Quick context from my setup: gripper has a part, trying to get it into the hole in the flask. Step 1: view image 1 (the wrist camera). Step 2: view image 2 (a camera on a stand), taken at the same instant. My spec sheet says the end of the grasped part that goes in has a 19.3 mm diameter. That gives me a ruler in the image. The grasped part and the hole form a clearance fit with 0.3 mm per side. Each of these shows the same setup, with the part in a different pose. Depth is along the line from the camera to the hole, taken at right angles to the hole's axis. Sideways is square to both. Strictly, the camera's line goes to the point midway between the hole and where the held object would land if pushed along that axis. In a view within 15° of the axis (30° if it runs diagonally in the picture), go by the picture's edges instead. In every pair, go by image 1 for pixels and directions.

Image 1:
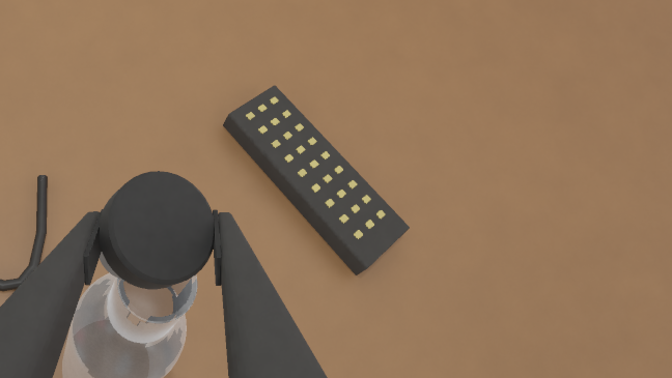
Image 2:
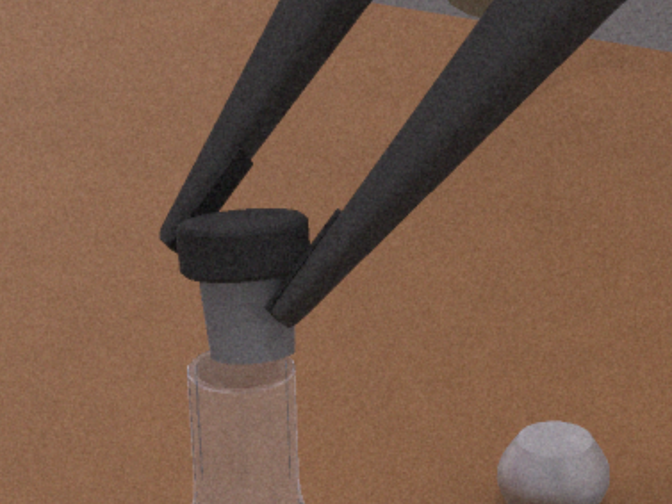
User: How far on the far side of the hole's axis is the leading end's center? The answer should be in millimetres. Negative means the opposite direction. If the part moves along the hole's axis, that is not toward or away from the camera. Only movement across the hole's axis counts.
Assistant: +2

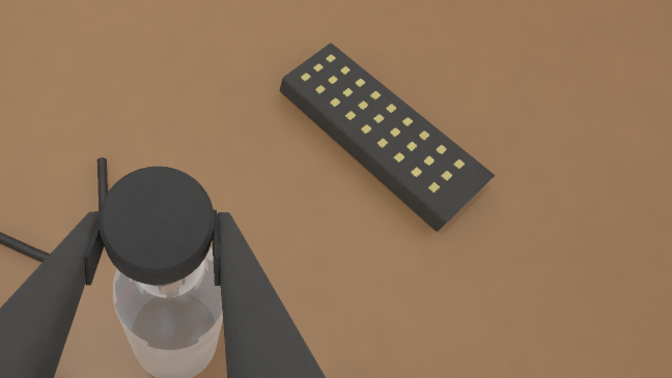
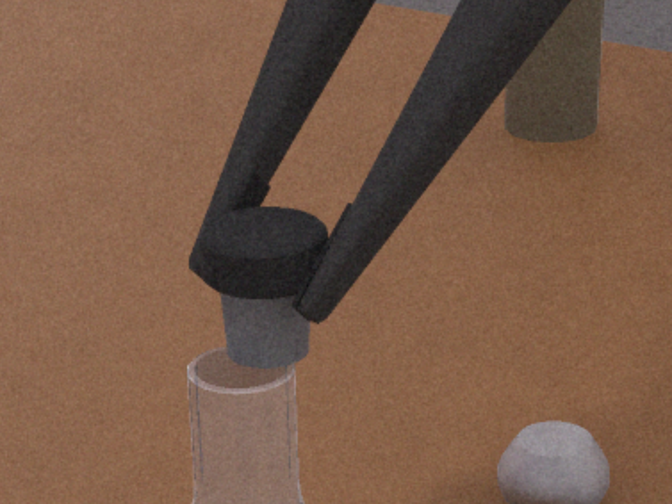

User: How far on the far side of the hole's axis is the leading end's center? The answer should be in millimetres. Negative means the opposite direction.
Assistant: -7

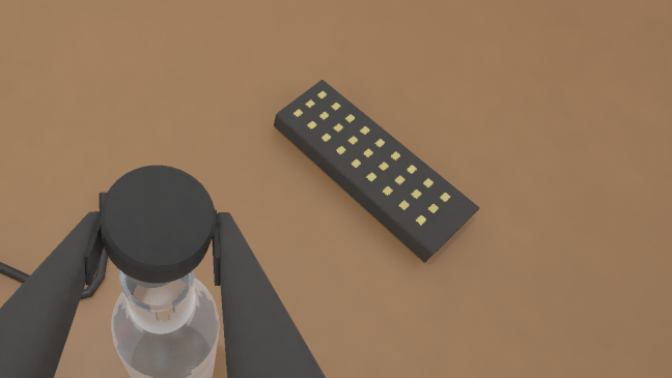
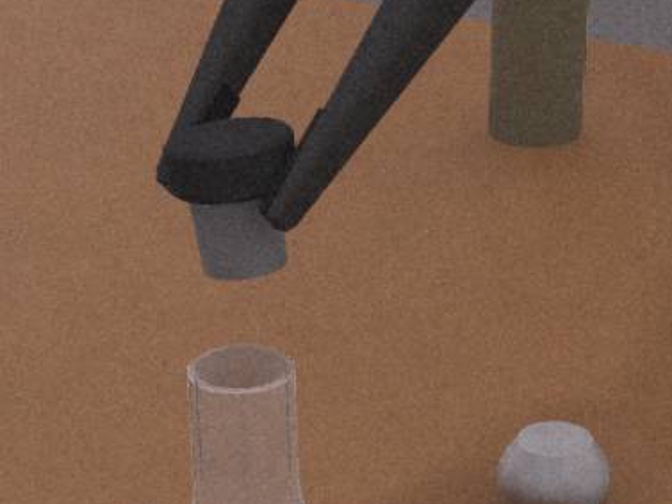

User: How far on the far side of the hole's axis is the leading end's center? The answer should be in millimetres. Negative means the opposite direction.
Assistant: -3
